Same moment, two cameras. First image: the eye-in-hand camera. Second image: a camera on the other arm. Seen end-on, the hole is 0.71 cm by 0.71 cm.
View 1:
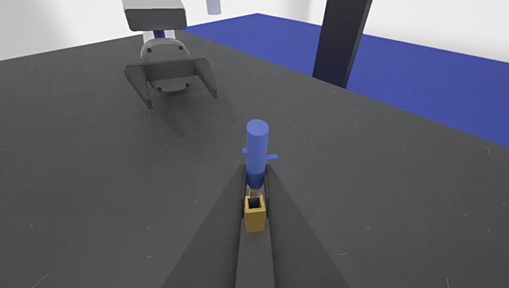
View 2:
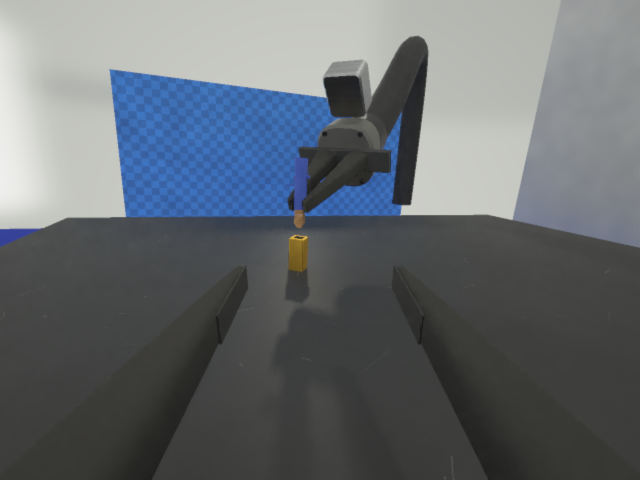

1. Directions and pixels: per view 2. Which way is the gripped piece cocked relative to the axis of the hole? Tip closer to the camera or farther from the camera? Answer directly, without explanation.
closer
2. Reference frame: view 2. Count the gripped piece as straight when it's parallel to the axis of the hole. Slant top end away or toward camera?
toward
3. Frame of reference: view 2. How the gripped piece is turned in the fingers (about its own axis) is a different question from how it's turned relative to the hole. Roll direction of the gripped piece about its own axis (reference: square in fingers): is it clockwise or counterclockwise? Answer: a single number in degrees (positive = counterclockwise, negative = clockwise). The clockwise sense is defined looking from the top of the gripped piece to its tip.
10.7
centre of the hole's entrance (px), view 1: (254, 202)
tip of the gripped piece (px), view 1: (254, 195)
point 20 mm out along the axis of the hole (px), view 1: (254, 181)
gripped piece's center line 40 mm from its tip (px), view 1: (256, 144)
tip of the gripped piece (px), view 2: (299, 227)
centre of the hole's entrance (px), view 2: (298, 237)
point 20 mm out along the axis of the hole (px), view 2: (300, 211)
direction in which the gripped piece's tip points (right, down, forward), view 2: [-0.05, 0.98, 0.20]
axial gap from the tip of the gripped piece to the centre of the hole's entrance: 7.4 mm
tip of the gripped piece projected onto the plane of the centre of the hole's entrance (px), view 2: (298, 237)
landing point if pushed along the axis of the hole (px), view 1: (254, 202)
